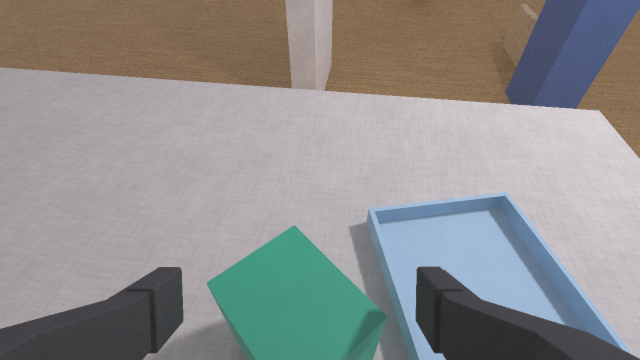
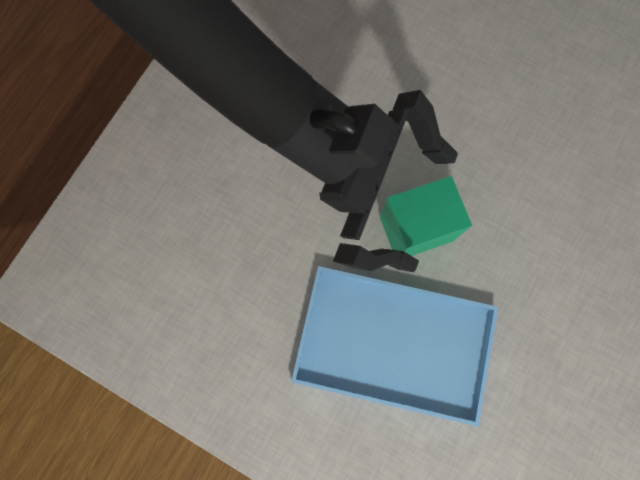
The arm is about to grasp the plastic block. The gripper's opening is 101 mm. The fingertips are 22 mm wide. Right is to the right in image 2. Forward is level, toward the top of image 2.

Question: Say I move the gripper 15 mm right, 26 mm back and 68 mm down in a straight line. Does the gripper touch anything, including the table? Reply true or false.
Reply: true
